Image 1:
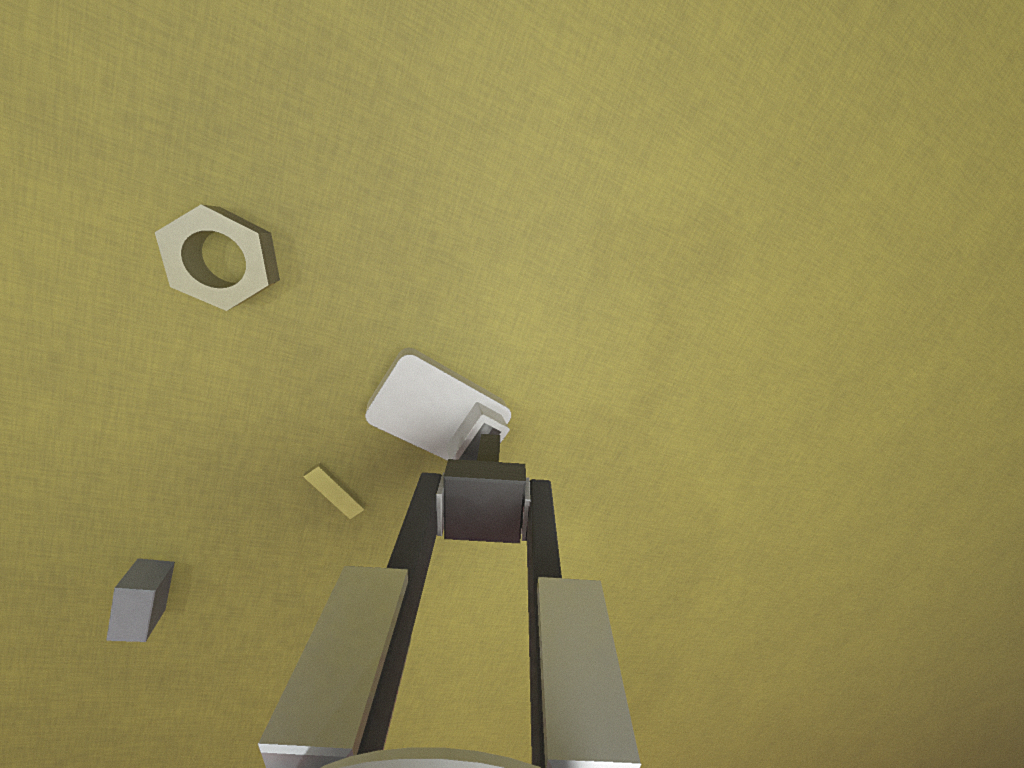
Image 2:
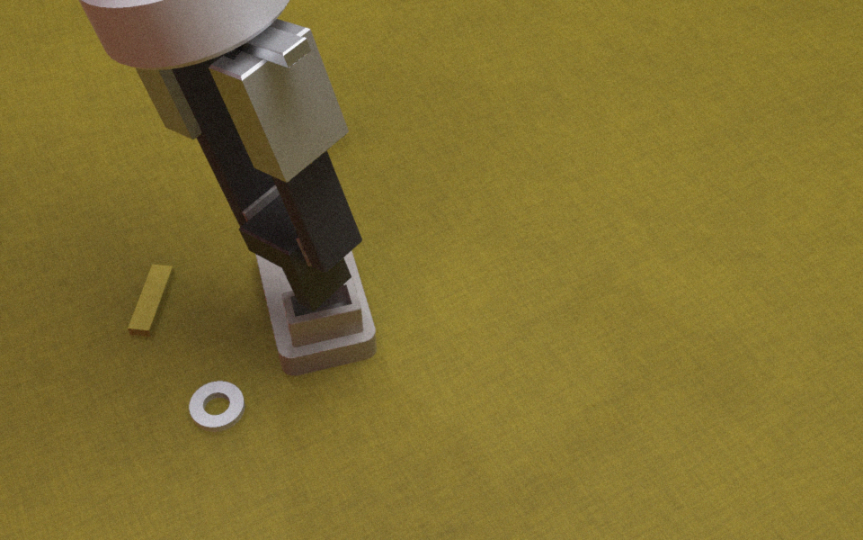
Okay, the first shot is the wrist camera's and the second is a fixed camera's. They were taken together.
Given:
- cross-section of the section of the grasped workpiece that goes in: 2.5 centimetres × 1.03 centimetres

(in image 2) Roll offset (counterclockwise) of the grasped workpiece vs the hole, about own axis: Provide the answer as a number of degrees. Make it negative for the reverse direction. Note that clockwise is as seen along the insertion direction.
32.4
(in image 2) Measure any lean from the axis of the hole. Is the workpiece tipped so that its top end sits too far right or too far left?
left
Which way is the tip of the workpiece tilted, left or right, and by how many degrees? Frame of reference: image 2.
Right, 12.0 degrees
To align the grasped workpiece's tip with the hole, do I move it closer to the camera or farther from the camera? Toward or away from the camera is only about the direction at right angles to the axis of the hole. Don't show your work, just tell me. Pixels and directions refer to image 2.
farther
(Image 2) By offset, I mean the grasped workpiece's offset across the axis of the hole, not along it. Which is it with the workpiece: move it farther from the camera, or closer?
Move it farther from the camera, 3 mm.
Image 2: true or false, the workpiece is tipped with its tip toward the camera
true
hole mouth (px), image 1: [479, 446]
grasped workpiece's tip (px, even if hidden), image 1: [490, 453]
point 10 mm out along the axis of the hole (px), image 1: [483, 455]
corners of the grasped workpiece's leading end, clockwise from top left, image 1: [483, 434], [498, 435], [496, 470], [482, 469]
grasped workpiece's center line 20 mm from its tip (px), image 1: [487, 475]
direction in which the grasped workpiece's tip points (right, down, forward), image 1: [0.02, -0.40, 0.92]
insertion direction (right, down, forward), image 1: [-0.25, -0.35, 0.90]
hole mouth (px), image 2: [321, 300]
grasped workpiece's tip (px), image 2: [326, 292]
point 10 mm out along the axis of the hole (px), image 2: [319, 286]
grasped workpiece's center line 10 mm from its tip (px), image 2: [319, 276]
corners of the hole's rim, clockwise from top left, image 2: [290, 296], [346, 284], [352, 304], [295, 316]
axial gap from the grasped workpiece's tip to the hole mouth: 9 mm
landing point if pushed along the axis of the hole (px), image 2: [327, 304]
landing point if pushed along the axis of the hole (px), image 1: [486, 444]
